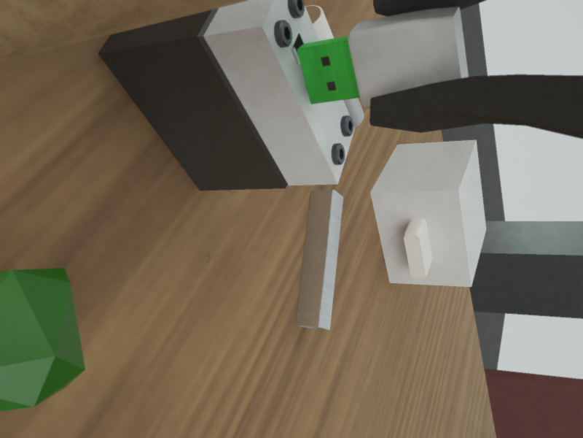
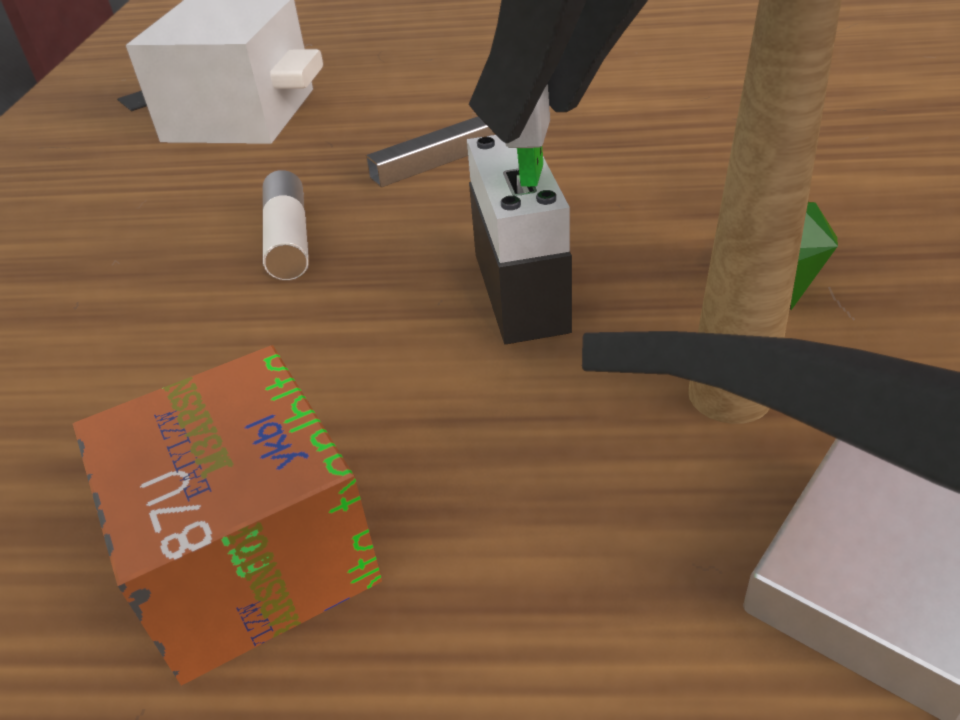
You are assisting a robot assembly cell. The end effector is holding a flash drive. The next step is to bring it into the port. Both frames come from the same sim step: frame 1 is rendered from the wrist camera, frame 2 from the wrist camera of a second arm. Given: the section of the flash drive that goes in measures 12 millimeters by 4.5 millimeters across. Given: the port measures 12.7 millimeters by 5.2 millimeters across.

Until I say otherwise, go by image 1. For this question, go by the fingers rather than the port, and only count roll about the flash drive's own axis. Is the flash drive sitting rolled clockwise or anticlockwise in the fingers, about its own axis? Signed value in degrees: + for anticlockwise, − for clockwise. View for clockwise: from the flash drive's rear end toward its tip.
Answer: 32
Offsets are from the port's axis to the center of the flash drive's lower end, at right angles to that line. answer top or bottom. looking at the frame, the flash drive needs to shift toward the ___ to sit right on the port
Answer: top
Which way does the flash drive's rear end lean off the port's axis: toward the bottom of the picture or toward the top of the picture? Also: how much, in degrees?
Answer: 2° up
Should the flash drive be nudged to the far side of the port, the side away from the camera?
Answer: Yes
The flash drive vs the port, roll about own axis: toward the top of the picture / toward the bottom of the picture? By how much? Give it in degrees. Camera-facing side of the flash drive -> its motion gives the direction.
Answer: 22° up
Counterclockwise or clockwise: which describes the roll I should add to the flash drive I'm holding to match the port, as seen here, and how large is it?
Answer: Counterclockwise, 22°.
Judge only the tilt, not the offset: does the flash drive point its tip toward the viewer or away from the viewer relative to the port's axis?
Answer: toward
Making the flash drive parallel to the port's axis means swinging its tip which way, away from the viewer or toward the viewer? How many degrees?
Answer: 3° away
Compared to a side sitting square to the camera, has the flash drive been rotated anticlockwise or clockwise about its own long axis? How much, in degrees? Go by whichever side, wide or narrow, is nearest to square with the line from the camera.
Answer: 15° anticlockwise
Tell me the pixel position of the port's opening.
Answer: (306, 63)
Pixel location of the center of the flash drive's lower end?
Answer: (306, 74)
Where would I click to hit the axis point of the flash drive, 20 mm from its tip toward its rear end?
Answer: (399, 59)
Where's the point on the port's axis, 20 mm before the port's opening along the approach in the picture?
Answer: (395, 51)
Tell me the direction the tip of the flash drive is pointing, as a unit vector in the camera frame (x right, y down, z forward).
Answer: [-0.90, 0.04, 0.43]
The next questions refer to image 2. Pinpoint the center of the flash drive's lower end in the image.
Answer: (532, 175)
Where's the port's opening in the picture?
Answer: (519, 181)
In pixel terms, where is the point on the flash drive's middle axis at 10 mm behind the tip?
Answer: (529, 141)
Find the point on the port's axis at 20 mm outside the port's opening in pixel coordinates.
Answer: (516, 110)
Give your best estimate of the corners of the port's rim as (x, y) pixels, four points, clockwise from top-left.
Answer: (505, 172), (523, 169), (534, 191), (515, 194)
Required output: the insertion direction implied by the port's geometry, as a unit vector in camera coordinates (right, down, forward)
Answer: [0.07, 0.75, 0.66]
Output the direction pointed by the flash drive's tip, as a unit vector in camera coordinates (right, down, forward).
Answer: [0.13, 0.74, 0.66]
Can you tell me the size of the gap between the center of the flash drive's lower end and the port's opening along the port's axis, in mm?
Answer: 1
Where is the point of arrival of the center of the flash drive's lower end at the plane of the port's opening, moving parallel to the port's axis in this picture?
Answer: (532, 179)
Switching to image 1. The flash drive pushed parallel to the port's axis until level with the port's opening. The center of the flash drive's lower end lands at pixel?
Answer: (301, 75)
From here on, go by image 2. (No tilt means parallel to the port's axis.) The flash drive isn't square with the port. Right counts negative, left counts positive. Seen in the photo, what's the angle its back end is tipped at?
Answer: 3°
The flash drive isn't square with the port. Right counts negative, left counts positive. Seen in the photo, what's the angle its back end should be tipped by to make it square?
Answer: -3°
